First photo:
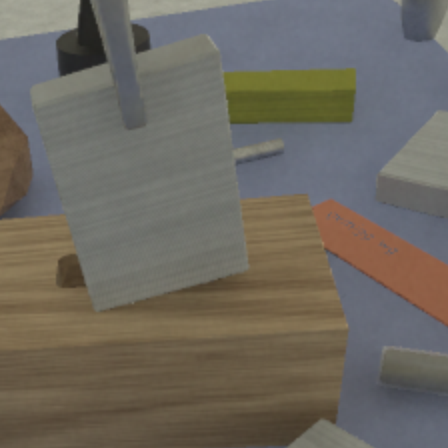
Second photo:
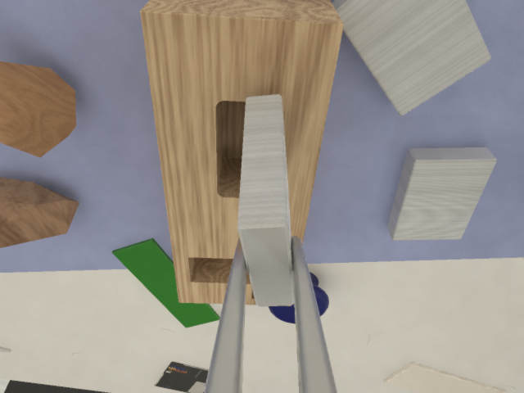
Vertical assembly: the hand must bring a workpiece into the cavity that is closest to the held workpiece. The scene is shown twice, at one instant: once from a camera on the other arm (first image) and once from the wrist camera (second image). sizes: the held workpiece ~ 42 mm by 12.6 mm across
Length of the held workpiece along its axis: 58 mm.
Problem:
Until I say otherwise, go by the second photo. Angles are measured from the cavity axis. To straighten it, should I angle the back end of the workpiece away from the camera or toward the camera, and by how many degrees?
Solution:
Toward the camera, 7 degrees
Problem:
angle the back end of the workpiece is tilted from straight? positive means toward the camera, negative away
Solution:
-7°
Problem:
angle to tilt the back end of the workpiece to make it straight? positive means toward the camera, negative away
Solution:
+7°
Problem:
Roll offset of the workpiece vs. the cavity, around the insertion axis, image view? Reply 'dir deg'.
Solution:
ccw 9
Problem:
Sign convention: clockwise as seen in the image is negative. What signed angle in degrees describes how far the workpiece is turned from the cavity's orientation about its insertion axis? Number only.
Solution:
9
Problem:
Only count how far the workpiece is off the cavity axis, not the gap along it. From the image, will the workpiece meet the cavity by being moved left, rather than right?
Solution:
Yes
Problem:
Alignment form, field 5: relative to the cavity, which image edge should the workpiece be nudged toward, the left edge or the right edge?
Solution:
Left edge
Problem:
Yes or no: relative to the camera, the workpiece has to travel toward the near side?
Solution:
No
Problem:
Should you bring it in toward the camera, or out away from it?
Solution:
Out away from it
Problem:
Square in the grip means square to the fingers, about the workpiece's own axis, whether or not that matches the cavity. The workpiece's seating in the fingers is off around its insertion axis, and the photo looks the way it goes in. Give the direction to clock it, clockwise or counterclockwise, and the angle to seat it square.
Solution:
clockwise, 5°
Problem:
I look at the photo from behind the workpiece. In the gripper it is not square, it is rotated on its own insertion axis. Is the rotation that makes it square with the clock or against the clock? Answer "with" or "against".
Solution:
with
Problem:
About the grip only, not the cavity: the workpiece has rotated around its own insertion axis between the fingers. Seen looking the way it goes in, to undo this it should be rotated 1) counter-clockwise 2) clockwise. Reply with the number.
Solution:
2
